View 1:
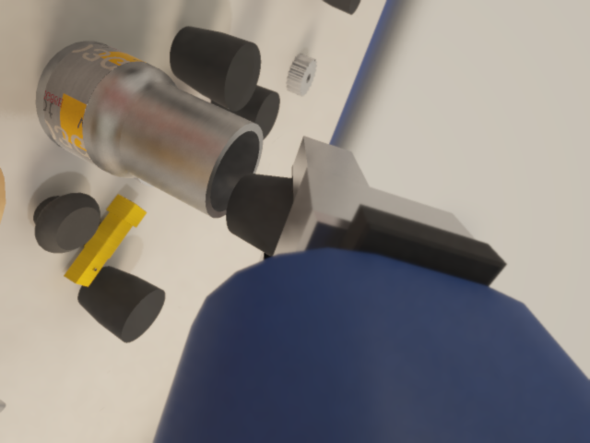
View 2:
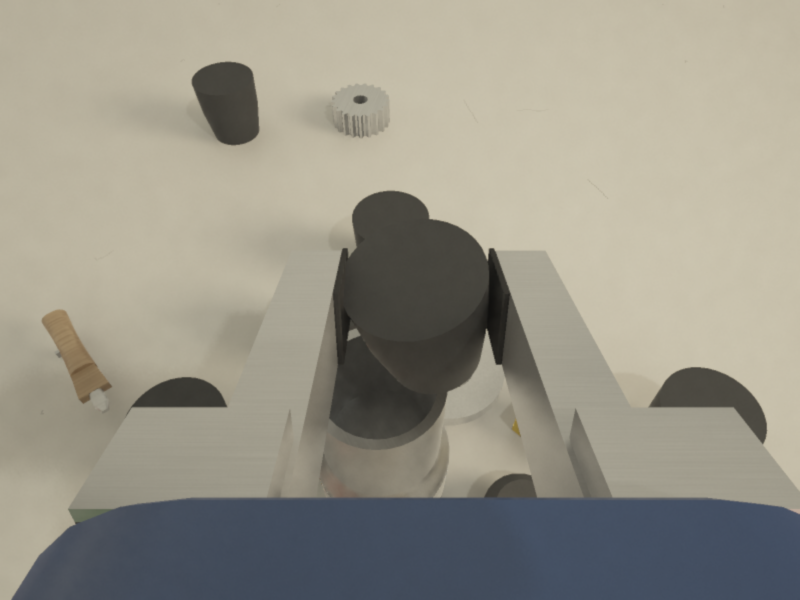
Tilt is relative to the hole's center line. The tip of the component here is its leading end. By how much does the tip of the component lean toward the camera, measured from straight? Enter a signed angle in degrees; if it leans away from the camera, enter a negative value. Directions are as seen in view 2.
-3°

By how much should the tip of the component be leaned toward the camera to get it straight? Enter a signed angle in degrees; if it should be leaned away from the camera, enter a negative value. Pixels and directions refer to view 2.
3°

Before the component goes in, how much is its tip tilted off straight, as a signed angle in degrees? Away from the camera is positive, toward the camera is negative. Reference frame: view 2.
+3°

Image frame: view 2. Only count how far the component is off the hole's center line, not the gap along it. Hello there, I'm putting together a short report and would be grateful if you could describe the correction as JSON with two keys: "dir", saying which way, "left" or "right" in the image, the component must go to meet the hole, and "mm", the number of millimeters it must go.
{"dir": "left", "mm": 15.9}

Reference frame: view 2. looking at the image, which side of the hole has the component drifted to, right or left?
right

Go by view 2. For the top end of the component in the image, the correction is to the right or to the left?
right

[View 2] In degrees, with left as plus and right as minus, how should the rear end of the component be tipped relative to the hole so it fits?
-11°

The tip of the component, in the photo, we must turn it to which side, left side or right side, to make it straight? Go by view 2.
left

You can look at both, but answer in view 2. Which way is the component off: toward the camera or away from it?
Away from the camera, 9.2 mm.

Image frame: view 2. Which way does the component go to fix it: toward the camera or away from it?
Toward the camera, 9.2 mm.

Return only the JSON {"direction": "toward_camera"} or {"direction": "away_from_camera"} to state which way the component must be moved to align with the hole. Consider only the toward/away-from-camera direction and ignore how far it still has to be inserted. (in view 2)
{"direction": "toward_camera"}
